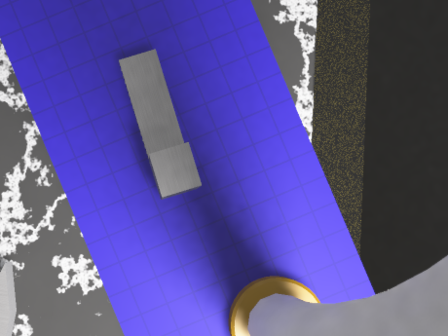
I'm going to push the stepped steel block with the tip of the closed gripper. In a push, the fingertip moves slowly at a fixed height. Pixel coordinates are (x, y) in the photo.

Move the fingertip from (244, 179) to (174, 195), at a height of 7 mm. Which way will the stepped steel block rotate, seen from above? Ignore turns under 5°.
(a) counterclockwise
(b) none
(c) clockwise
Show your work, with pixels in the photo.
In the photo, it goes mostly left.
The center of mass is at (165, 145).
The push's line passes below the center of mass.
Pushing left, below the center of mass, turns it clockwise.
Answer: c
